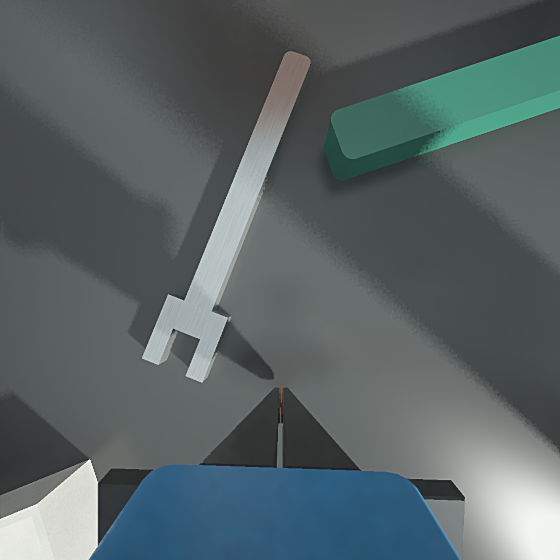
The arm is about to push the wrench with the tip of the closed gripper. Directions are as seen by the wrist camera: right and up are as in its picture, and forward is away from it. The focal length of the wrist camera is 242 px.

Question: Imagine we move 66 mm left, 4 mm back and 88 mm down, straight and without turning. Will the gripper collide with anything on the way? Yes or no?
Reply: No

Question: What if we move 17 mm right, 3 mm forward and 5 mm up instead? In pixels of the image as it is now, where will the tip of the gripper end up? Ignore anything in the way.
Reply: (310, 380)

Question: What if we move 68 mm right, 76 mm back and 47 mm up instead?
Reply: (555, 342)
